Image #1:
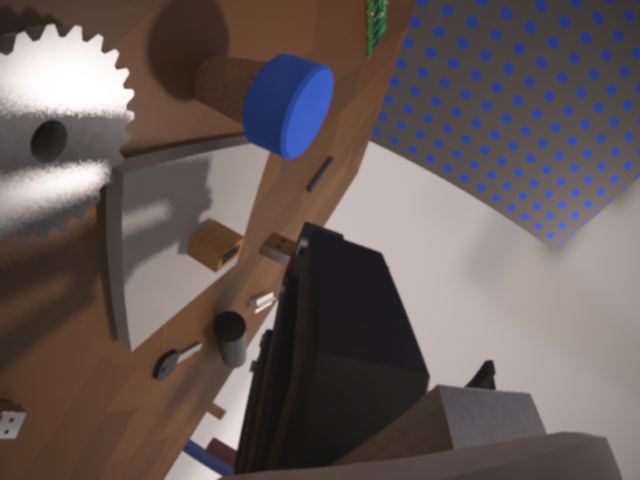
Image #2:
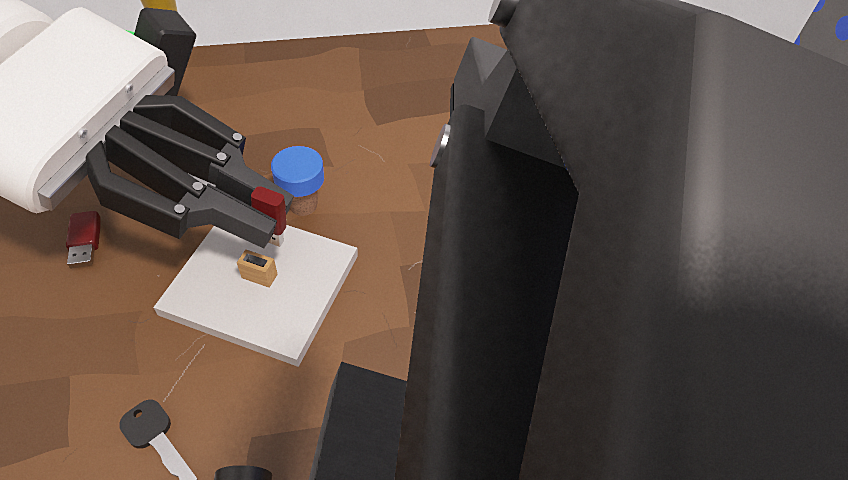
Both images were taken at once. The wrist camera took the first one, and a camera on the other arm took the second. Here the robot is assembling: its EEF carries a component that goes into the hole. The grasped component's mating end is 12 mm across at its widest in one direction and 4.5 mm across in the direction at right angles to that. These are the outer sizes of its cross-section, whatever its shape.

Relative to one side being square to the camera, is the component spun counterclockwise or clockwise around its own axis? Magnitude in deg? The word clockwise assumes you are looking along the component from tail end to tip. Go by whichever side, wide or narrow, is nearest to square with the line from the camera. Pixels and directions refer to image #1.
counterclockwise, 33°

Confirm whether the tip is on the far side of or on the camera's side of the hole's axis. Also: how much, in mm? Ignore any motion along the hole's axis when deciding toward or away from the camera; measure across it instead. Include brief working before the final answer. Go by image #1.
Image #1: tip at (266, 242), hole at (230, 254)
Image #2: tip at (271, 240), hole at (255, 260)
Let g be the gap along the axis, d the offset away from image #1's camera, and s the offset downward in image #1
s ≈ -10.9 mm
In image #1 it looks 9.3 mm out along the axis: 0.94 g + 0.35 d + 0.02 s = 9.3
In image #2 it looks 7.8 mm out along the axis: 0.61 g - 0.78 d - 0.17 s = 7.8
Solving: g = 10.0 mm, d = 0.2 mm
So: far side, 0.2 mm
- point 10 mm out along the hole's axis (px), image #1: (251, 266)
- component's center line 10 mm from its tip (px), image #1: (289, 252)
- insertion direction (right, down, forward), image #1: [-0.87, -0.47, 0.14]
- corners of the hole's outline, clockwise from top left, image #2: (247, 253), (268, 260), (263, 267), (242, 260)
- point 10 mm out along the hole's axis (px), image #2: (252, 248)
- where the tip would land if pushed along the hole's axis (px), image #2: (274, 251)
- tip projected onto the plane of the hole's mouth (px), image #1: (244, 230)
